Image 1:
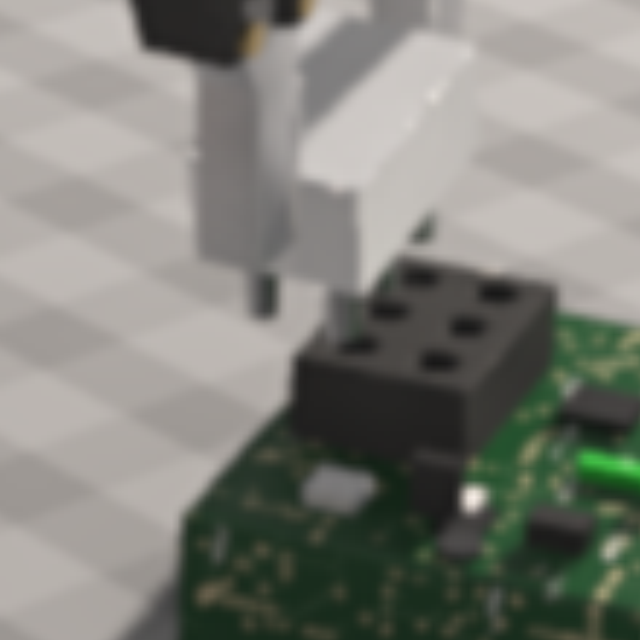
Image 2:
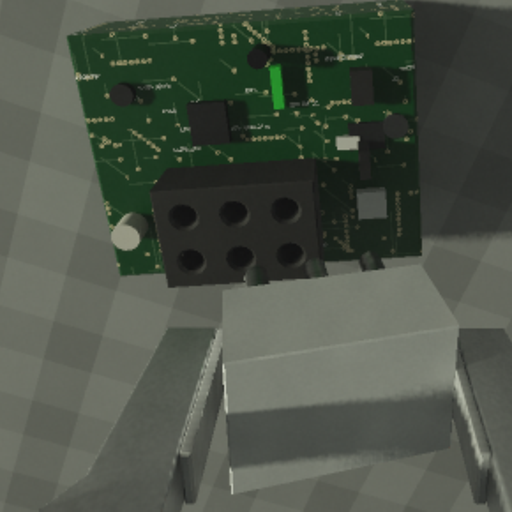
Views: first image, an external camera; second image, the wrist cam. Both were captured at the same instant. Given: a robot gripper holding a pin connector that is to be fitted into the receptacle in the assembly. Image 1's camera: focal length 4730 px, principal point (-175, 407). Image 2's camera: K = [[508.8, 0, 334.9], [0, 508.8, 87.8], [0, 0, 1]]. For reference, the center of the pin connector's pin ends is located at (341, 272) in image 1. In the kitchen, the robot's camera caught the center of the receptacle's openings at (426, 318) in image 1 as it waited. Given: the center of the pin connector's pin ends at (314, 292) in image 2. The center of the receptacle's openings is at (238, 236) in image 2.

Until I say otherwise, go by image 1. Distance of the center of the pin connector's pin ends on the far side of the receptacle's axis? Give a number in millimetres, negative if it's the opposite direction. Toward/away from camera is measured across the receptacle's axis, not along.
-14.9

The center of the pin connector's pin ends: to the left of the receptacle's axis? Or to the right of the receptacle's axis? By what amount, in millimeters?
12.0 mm left

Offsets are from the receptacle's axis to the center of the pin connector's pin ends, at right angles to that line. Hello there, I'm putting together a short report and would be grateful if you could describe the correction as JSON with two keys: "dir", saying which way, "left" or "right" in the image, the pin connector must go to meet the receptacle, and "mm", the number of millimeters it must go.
{"dir": "right", "mm": 12.0}

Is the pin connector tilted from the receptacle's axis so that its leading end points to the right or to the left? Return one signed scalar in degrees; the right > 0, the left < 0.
4

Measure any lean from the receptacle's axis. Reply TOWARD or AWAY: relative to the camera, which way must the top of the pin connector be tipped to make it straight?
AWAY

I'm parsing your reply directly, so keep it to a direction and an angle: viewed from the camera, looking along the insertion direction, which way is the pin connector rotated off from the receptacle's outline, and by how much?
clockwise 4°
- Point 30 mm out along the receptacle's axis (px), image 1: (436, 123)
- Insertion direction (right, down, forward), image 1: [0.01, 0.89, 0.46]
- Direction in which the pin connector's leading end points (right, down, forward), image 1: [0.11, 0.78, 0.61]
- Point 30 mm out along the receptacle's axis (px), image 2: (207, 329)
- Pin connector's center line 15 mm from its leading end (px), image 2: (328, 344)
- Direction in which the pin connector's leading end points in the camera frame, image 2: [-0.21, -0.25, 0.94]
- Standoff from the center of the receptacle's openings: 13.7 mm
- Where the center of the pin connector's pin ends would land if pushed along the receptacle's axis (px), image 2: (316, 254)
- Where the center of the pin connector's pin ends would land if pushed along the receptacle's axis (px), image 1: (337, 361)
